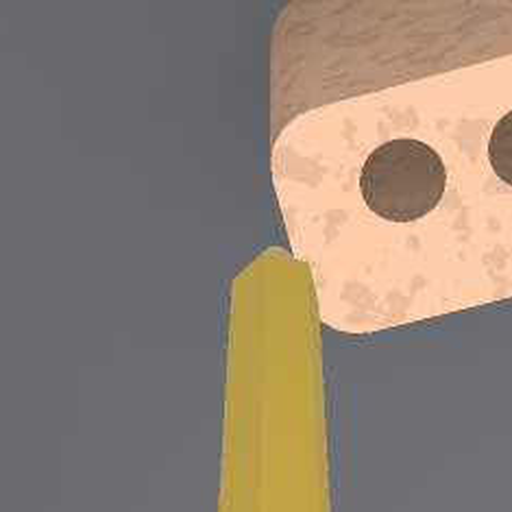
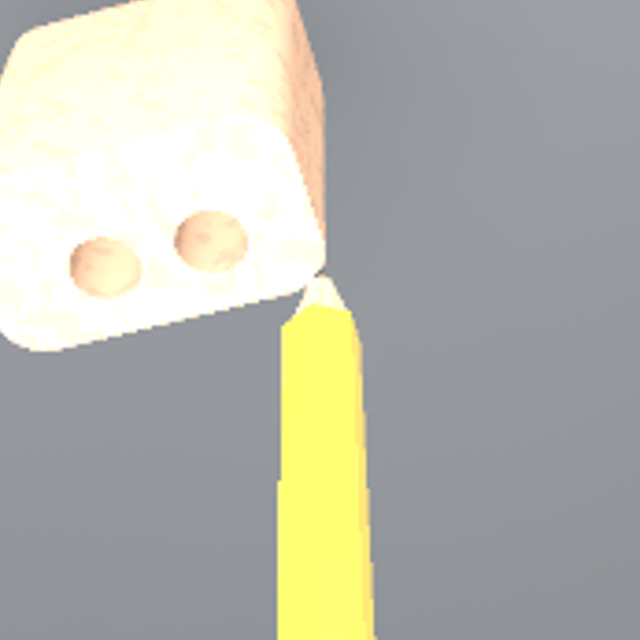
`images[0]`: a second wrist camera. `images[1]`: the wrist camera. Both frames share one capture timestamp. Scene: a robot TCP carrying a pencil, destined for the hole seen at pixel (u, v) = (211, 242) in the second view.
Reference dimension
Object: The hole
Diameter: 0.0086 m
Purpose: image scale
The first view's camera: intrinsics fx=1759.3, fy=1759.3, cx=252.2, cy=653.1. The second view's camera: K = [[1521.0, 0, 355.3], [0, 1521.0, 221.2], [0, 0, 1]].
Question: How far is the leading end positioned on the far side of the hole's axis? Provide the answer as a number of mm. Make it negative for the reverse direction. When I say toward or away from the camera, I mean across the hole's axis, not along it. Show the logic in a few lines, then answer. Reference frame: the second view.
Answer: The second view: leading end at x=320, y=270, hole at x=211, y=242
The first view: leading end at x=275, y=248, hole at x=402, y=180
Let g be the gap along the axis, d the offset away from the second view's camera, and s the offset to the right in the second view
s ≈ 12.4 mm
In the second view it looks 1.8 mm out along the axis: 0.53 g + 0.85 d - 0.06 s = 1.8
In the first view it looks 3.7 mm out along the axis: 0.35 g - 0.9 d - 0.26 s = 3.7
Solving: g = 10.6 mm, d = -3.6 mm
Answer: -3.6
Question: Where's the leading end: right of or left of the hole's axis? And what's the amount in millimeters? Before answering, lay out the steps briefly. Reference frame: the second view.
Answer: Leading end at x=320, y=270, hole at x=211, y=242
Gap along the axis ≈ 10.5 mm
Pushed straight in, it lands at x=320, y=220
Its miss has a component of 107.9 px right
Scale that way ≈ 8.72 px/mm
Offset = 107.9 / 8.72 = 12.4 mm
Answer: 12.4 mm right
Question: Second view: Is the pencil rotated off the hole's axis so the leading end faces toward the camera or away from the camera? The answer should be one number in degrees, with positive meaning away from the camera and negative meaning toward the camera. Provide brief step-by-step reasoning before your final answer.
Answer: If it were straight, the pencil would be seen about 33° from end-on
It's seen about 35° from end-on
Its back end leans 35 - 33 = 2° away from the camera, so its leading end points toward the camera
Answer: -2
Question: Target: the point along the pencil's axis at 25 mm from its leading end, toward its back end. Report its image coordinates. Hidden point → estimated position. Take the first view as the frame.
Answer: x=275, y=353
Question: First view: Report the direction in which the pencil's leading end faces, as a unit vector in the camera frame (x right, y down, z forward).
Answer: [0.01, -0.54, 0.84]
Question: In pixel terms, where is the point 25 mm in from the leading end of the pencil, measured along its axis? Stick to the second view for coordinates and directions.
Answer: x=323, y=421
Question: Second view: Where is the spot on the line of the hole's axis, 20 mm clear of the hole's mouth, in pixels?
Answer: x=200, y=343
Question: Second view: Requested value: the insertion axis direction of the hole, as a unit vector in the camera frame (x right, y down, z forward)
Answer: [-0.02, -0.52, 0.86]
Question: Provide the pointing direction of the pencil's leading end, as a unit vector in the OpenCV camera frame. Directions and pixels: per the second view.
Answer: [-0.03, -0.54, 0.84]
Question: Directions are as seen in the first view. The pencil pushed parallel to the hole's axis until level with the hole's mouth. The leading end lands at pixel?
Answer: x=275, y=207
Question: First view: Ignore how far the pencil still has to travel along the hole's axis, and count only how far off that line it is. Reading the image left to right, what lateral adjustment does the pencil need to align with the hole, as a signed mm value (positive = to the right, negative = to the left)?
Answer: +12.8 mm
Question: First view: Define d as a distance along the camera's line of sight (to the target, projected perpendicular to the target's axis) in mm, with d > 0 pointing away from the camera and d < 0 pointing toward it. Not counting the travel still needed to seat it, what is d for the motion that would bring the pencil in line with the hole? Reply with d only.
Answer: -1.3
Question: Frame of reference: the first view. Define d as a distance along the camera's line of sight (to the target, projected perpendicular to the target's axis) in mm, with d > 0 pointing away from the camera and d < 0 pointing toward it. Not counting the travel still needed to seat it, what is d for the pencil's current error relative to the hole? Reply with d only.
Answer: 1.3
